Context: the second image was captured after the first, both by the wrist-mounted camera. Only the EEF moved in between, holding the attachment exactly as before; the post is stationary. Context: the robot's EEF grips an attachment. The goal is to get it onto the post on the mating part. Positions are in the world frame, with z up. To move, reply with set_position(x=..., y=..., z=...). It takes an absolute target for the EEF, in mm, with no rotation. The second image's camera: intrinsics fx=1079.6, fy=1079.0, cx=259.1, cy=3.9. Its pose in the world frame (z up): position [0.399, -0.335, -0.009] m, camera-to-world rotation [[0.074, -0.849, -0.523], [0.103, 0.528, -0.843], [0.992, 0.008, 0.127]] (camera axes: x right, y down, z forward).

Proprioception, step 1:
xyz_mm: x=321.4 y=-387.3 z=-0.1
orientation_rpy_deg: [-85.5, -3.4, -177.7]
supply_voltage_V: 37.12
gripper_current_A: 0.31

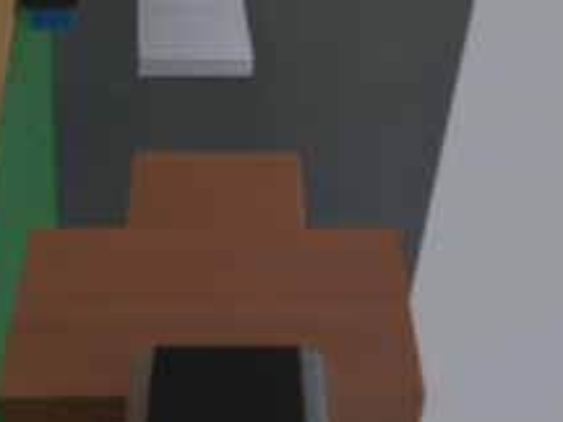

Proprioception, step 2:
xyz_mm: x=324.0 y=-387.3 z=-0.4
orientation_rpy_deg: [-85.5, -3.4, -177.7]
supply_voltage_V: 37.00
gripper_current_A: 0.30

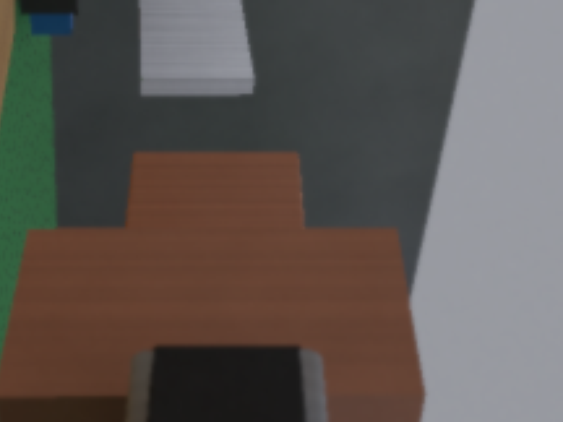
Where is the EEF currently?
x=324.0 y=-387.3 z=-0.4
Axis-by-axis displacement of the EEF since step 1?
x=2.6 y=0.0 z=-0.3
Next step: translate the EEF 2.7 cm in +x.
set_position(x=351.0, y=-387.3, z=-0.4)
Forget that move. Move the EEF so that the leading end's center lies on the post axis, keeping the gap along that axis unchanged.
set_position(x=325.7, y=-387.3, z=-1.7)
